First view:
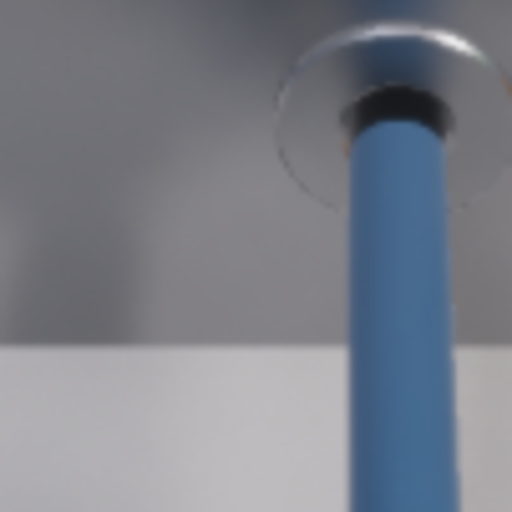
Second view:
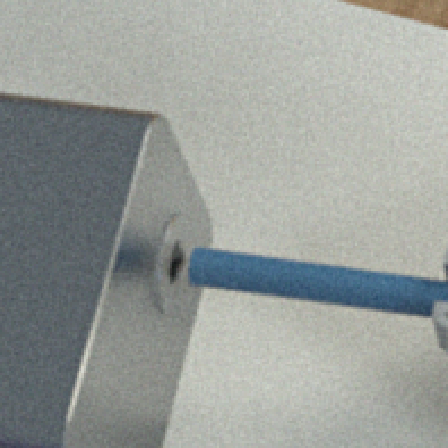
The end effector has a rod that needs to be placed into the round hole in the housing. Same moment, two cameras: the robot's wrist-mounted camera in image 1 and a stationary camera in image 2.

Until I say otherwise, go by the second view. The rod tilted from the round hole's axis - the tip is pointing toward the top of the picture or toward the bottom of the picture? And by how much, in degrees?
0°
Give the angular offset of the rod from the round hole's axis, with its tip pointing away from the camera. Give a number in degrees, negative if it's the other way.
0
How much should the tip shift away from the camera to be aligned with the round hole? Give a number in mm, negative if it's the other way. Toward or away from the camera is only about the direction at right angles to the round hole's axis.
0.0
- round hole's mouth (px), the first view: x=397, y=132
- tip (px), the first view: x=397, y=159
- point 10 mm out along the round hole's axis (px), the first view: x=398, y=211
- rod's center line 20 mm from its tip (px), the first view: x=400, y=330
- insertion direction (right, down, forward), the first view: [0.00, -0.71, 0.70]
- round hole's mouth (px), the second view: x=176, y=263
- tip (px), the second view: x=194, y=265
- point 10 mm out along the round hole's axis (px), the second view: x=225, y=270
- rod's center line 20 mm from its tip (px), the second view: x=292, y=279
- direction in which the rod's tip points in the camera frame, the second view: [-0.99, -0.13, 0.07]
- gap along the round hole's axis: 3.5 mm
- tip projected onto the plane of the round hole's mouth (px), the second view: x=176, y=263
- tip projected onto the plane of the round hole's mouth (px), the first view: x=396, y=132
